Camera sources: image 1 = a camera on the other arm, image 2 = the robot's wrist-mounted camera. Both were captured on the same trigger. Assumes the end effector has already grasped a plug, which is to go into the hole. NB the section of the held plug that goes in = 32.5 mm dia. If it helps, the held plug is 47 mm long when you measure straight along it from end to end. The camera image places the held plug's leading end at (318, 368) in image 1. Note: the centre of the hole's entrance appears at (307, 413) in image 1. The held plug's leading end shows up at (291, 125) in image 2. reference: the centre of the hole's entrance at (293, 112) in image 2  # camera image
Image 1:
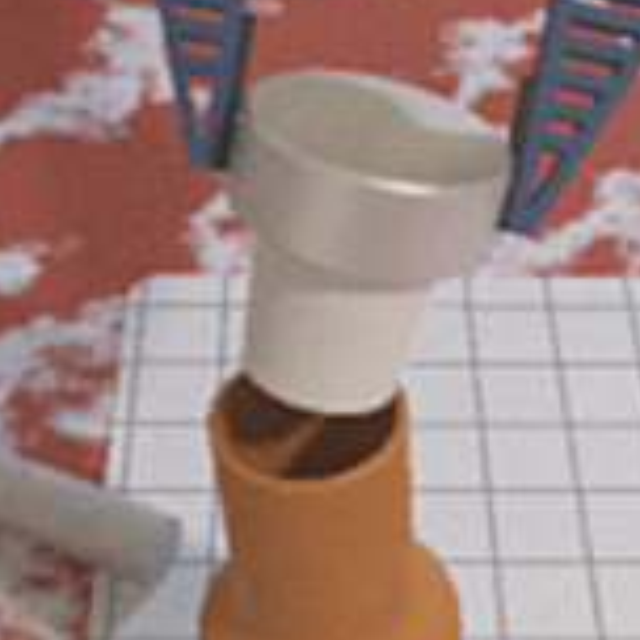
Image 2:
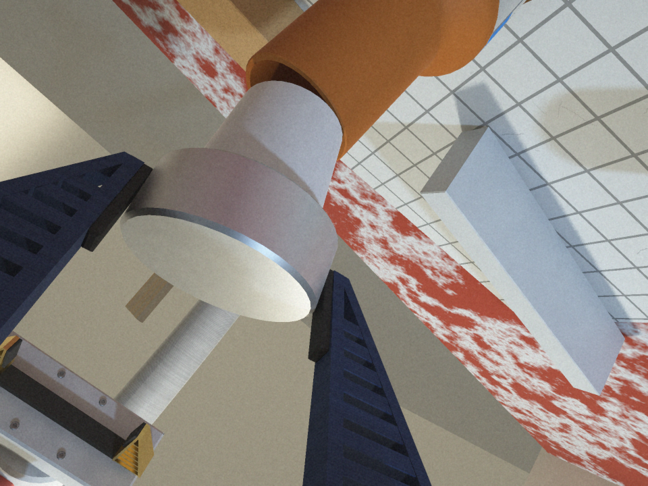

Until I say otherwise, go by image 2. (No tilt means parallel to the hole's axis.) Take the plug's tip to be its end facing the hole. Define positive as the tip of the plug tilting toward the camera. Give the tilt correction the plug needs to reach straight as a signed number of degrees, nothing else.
14
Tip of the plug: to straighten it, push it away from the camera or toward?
Toward
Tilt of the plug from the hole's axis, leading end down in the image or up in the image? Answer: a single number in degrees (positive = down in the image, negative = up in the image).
-15
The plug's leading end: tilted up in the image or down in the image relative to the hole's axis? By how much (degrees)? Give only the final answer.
up, 15°
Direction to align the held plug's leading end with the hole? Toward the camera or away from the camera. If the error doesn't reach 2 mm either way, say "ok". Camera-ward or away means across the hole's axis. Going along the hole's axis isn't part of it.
away
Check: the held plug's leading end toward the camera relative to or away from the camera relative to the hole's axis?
toward
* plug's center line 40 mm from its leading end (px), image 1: (370, 164)
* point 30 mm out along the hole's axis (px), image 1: (294, 285)
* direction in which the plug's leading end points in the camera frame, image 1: [-0.22, 0.81, 0.55]
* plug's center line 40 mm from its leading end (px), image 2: (229, 249)
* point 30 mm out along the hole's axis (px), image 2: (219, 183)
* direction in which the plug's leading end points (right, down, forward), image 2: [0.32, -0.82, 0.48]
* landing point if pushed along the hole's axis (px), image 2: (305, 111)
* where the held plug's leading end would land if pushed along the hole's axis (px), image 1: (321, 392)
